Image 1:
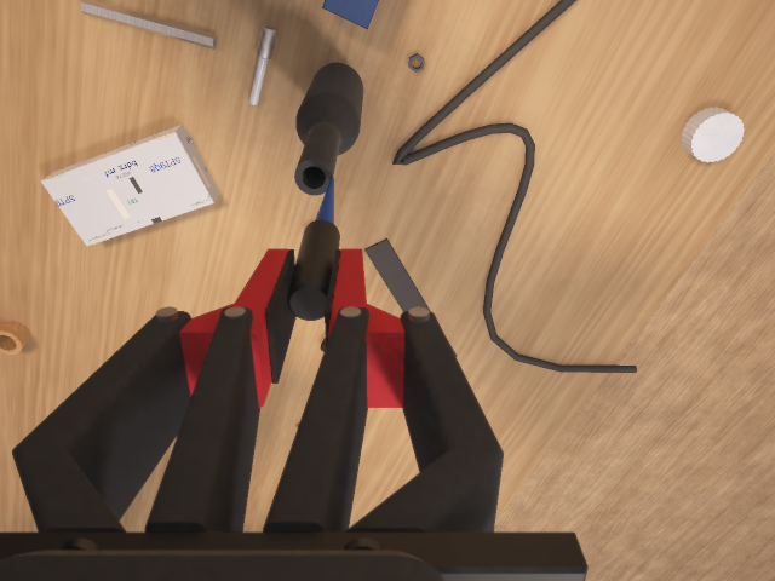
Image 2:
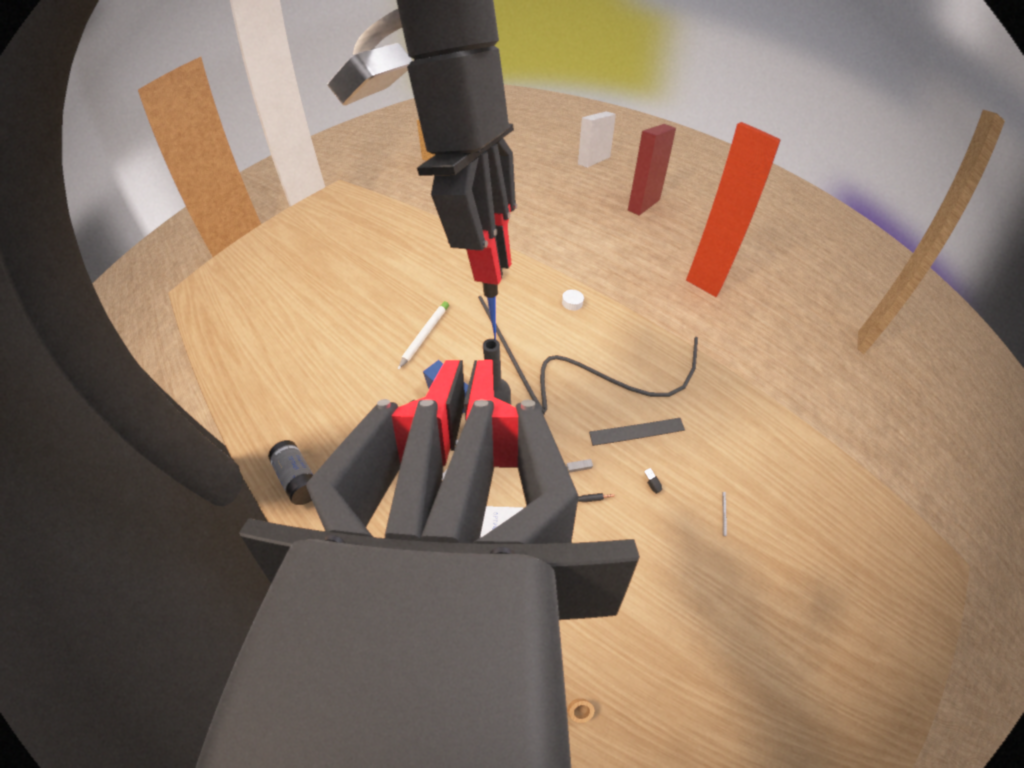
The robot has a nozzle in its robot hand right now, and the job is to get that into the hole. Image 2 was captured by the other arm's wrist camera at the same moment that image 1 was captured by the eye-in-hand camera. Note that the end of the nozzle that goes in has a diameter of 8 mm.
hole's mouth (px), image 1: (313, 177)
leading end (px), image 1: (332, 179)
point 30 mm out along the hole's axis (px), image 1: (305, 206)
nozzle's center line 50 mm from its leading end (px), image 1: (323, 229)
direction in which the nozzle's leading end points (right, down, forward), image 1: [-0.01, -0.51, 0.86]
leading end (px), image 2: (495, 338)
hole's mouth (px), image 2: (491, 344)
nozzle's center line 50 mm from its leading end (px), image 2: (491, 298)
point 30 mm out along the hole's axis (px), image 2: (489, 322)
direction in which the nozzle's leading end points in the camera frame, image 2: [0.03, 0.59, 0.81]
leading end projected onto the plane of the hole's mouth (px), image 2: (495, 339)
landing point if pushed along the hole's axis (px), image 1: (332, 179)

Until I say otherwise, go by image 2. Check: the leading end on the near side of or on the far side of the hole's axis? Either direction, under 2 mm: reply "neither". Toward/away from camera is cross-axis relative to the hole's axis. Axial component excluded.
far side

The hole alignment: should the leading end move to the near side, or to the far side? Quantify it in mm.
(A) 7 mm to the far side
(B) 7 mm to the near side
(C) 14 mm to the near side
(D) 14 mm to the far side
B

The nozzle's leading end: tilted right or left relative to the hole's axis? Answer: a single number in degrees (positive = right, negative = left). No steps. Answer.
+1

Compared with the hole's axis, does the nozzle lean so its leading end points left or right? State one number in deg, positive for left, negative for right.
-1

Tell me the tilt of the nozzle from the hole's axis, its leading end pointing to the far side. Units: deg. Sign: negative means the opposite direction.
-1

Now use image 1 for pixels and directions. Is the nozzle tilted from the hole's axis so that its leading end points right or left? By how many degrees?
0°
